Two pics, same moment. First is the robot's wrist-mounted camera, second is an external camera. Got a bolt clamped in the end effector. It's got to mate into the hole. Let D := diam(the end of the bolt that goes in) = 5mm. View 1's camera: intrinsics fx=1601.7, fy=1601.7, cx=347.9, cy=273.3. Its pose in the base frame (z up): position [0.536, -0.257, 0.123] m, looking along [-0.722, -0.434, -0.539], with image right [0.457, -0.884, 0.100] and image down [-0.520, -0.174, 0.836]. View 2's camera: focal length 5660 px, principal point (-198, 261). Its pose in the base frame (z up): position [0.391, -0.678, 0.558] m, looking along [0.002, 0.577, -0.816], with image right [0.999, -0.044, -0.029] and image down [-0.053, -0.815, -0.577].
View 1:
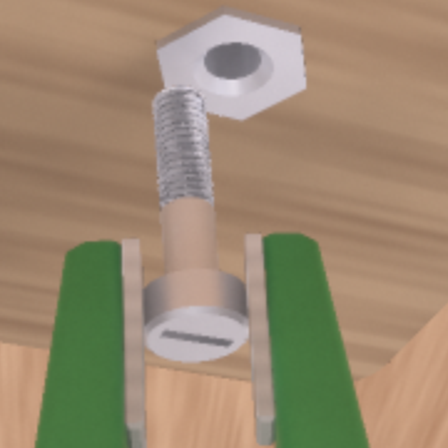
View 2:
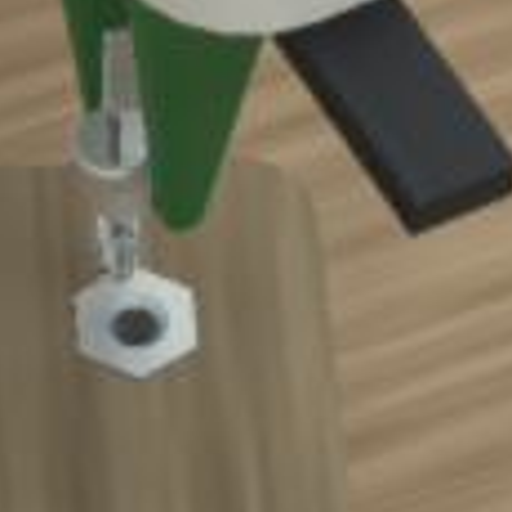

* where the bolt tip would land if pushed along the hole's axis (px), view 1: (177, 69)
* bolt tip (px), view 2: (116, 267)
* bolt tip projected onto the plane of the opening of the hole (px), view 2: (115, 285)
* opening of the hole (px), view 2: (135, 320)
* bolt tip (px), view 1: (179, 100)
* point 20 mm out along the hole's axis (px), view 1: (247, 242)
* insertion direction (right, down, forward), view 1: [-0.10, -0.84, 0.54]
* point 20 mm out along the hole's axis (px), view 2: (138, 218)

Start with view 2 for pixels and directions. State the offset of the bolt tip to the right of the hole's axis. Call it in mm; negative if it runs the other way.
-2

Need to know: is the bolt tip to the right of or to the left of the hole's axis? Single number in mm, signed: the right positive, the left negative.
-2
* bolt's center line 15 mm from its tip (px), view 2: (115, 193)

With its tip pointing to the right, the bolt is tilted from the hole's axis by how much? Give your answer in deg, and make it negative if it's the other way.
1.4
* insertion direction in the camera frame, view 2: [0.03, 0.58, 0.82]
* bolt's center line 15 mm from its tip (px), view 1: (189, 235)
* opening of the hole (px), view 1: (233, 69)

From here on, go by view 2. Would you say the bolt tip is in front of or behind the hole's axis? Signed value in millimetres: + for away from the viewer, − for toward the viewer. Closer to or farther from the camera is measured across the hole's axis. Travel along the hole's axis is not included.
5

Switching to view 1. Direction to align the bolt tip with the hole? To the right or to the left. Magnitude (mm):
5 mm right

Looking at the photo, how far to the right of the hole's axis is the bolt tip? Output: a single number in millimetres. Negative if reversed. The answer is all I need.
-5
